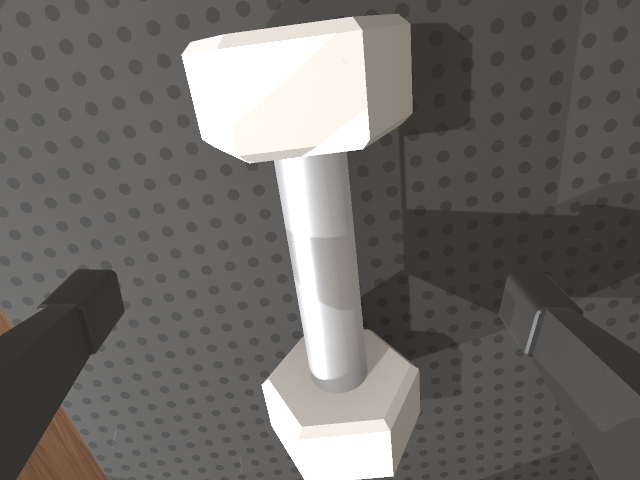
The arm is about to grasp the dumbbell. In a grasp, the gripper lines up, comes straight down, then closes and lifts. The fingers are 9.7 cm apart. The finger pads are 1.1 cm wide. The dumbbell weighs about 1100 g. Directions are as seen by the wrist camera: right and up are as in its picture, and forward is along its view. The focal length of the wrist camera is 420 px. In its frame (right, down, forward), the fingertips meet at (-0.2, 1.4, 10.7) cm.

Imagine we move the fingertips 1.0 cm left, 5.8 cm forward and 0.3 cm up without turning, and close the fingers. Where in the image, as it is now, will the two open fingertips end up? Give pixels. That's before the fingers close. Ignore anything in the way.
(165, 265) and (412, 267)

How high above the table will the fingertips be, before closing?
2.1 cm

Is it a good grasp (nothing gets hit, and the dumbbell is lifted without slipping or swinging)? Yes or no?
Yes

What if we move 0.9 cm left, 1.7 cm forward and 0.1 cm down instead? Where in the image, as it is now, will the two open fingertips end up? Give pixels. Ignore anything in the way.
(118, 288) and (446, 290)

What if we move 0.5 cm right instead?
(139, 291) and (520, 294)

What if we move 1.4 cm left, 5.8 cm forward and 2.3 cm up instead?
(156, 214) and (403, 216)
